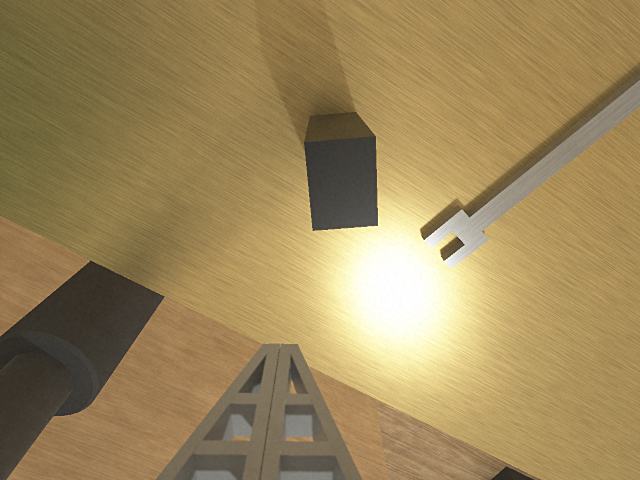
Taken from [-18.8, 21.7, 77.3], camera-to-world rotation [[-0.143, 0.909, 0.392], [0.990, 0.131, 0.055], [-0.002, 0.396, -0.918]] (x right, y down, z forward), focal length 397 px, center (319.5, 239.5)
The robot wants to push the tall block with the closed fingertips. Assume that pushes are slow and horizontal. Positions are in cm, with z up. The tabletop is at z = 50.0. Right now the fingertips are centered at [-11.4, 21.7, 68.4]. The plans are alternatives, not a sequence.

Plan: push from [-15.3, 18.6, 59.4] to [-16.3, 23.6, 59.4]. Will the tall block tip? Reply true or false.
true

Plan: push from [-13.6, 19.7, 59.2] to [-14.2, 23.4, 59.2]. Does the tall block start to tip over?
Yes
